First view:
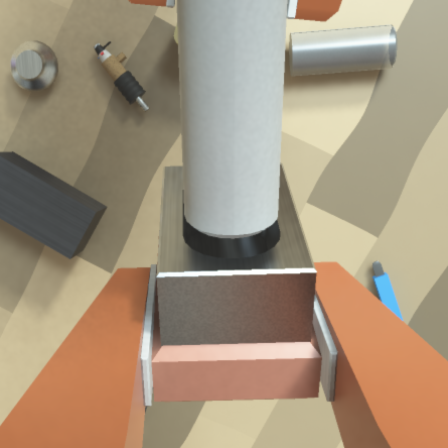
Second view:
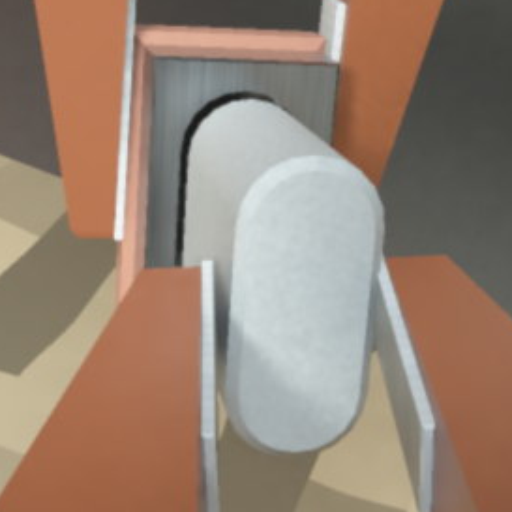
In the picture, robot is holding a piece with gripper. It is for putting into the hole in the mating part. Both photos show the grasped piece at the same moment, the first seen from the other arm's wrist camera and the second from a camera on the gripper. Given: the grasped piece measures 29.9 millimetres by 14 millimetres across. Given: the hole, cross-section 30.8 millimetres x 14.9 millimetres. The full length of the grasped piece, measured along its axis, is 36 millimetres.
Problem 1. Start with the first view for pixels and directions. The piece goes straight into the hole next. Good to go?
Yes. It's lined up and straight, so guide it straight in.

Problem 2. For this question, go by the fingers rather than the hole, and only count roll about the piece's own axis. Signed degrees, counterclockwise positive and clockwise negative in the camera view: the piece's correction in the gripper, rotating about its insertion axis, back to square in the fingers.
6°

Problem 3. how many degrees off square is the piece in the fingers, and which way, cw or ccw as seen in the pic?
6° cw

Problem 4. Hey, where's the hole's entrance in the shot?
(228,209)

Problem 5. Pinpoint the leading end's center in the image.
(228,196)

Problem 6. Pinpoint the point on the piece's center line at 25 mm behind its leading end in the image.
(228,35)

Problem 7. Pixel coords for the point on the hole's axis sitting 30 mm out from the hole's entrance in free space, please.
(228,16)

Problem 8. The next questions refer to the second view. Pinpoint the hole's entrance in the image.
(237,217)

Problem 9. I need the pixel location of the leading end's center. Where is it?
(241,222)

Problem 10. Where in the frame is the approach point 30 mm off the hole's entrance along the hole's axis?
(287,290)

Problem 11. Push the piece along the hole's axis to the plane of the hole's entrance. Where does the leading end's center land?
(238,217)

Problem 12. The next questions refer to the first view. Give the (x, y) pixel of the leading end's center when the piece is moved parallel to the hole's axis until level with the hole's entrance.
(228,209)
